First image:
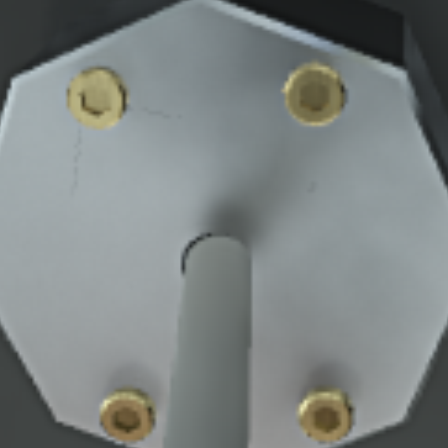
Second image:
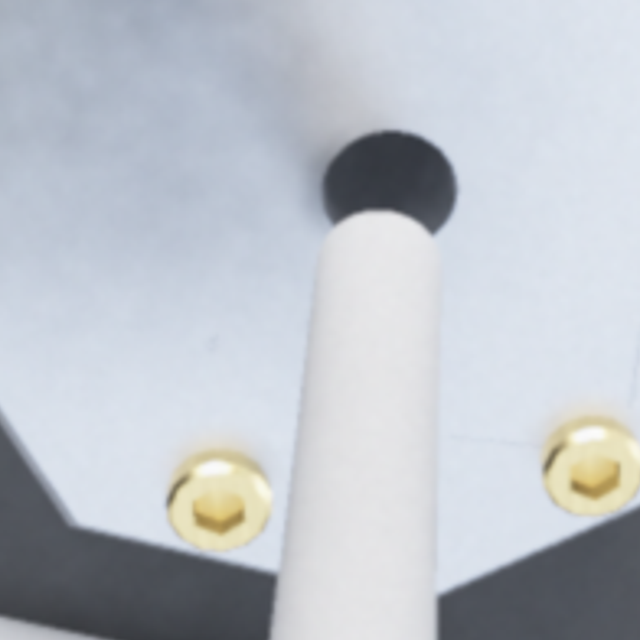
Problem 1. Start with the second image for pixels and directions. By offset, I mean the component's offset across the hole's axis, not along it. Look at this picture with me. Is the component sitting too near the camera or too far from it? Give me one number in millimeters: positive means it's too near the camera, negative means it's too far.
-2 mm
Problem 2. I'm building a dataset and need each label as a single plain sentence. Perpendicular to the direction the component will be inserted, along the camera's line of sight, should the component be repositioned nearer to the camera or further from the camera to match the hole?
It should be repositioned nearer to the camera.
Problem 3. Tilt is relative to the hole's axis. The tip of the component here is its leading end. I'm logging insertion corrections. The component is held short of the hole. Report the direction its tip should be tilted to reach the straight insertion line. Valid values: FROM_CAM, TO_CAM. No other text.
TO_CAM
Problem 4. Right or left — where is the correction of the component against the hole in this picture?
Right
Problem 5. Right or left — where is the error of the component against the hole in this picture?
Left
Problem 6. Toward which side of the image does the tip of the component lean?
Right
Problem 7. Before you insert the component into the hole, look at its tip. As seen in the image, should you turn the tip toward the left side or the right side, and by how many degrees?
The left side, 5 degrees
